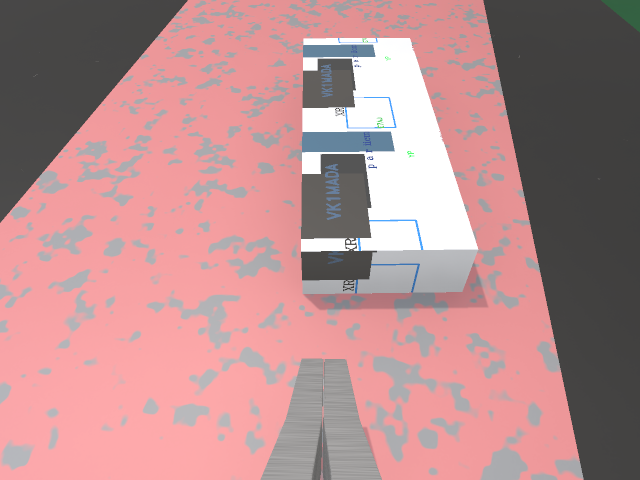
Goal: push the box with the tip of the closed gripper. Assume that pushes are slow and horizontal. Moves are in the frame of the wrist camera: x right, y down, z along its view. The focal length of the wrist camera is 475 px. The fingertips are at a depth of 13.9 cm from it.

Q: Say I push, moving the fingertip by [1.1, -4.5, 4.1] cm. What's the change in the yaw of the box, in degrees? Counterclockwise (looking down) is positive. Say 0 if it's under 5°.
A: 0
